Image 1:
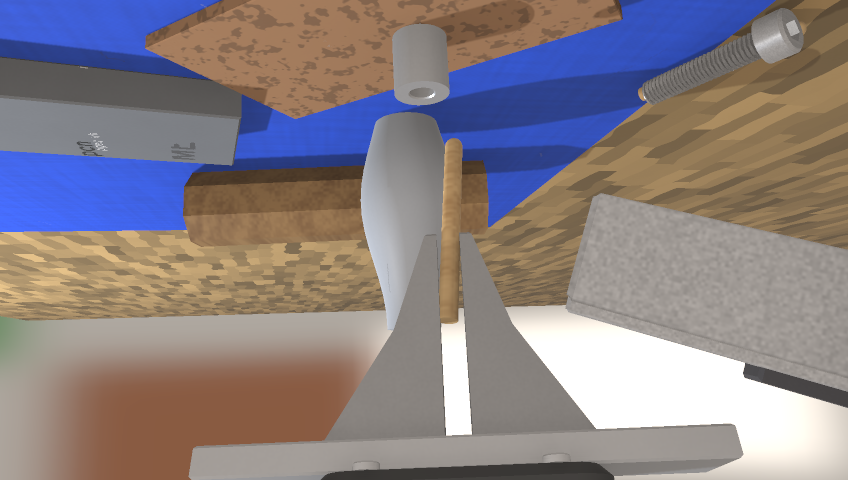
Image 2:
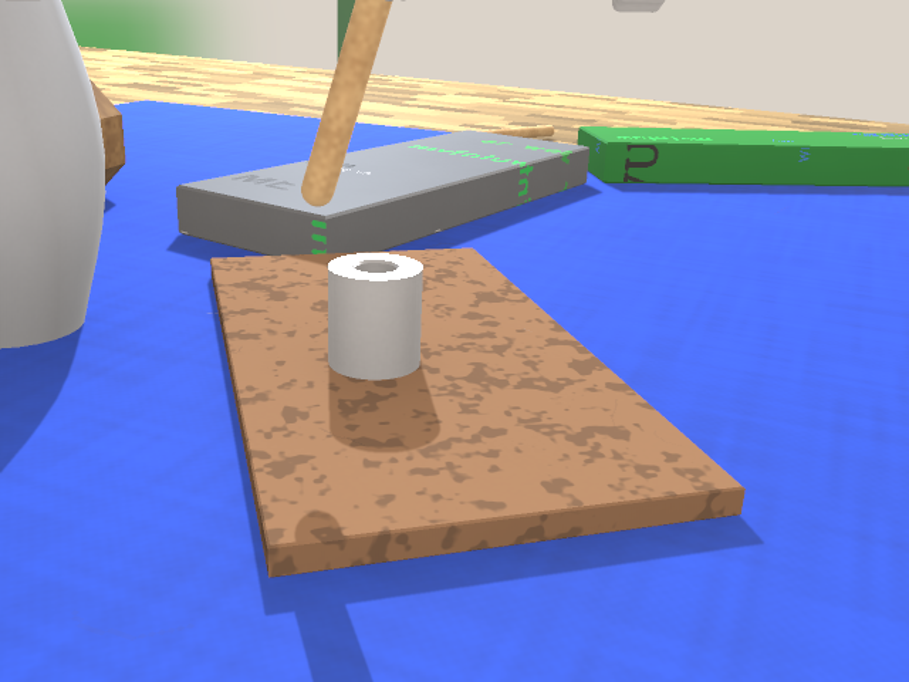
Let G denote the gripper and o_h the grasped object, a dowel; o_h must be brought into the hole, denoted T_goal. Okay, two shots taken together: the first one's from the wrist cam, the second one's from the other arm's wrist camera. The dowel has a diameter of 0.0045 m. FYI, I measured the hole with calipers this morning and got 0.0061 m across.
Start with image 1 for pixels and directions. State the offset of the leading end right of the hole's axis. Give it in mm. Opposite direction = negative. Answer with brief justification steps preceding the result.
Leading end at x=454, y=139, hole at x=422, y=93
Gap along the axis ≈ 10.2 mm
Pushed straight in, it lands at x=451, y=103
Its miss has a component of 29.1 px right
Scale that way ≈ 3.85 px/mm
Offset = 29.1 / 3.85 = 7.6 mm
=> 7.6
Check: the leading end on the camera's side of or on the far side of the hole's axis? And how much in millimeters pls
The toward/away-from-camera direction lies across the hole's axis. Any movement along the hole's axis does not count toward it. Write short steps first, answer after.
Image 1: leading end at x=454, y=139, hole at x=422, y=93
Image 2: leading end at x=313, y=205, hole at x=375, y=266
Let g be the gap along the axis, d the offset away from image 1's camera, and s the offset to the right in image 1
s ≈ 7.6 mm
In image 1 it looks 12.2 mm out along the axis: 0.91 g + 0.42 d - 0.01 s = 12.2
In image 2 it looks -8.7 mm across the axis (right is positive): -0.97 d - 0.25 s = -8.7
Solving: g = 10.3 mm, d = 7.0 mm
=> 7.0 mm to the far side
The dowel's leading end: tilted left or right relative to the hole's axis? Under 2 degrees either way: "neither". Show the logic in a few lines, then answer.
Leading end at x=454, y=139
30 mm back along its center line: x=450, y=242
If it were straight, that would be at x=460, y=252
The difference has a component of 10.1 px left
At about 4.08 px/mm, that's 10.1 / 4.08 = 2.5 mm
Its tail end leans asin(2.5 / 30) = 5° that way, so its leading end points right
=> Right
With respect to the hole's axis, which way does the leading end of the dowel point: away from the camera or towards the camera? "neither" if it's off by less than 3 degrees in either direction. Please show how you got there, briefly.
If it were straight, the dowel would be seen about 70° from end-on
It's seen about 53° from end-on
Its tail end leans 70 - 53 = 17° towards the camera, so its leading end points away from the camera
=> Away
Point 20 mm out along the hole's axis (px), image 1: x=425, y=169
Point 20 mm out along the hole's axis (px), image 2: x=377, y=129
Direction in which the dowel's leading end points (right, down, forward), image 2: [-0.33, 0.89, 0.31]
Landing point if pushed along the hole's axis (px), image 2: x=314, y=276
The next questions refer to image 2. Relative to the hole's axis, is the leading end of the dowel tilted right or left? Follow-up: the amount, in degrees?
17 degrees left
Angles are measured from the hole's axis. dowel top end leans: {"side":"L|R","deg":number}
{"side":"R","deg":17}
